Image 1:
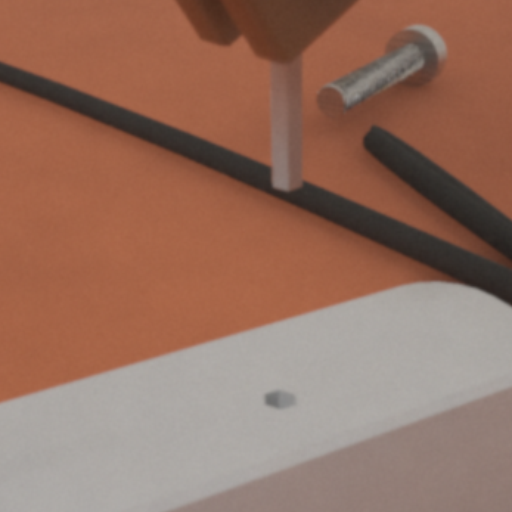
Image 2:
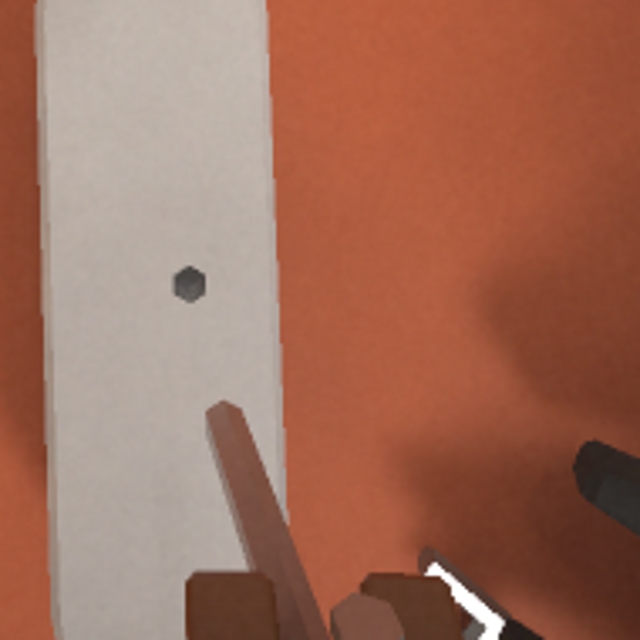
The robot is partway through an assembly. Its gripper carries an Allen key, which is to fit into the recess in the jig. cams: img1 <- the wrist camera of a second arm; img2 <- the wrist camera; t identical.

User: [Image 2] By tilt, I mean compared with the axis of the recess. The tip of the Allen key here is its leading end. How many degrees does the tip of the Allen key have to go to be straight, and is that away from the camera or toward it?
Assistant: 7°, away from the camera
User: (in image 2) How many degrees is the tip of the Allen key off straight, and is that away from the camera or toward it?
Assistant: 7°, toward the camera
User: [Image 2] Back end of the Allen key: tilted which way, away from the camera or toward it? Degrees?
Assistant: Away from the camera, 7°
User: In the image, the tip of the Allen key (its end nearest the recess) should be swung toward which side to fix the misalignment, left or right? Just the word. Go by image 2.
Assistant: right
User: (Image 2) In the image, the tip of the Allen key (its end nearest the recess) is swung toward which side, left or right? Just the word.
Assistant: left
